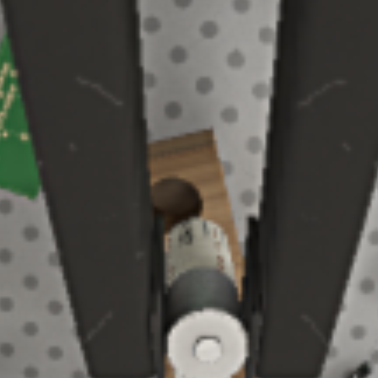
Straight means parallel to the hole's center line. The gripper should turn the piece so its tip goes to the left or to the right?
So the tip goes to the right.
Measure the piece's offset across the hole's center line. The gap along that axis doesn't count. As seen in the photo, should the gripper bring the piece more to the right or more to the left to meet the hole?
It should bring it more to the left.
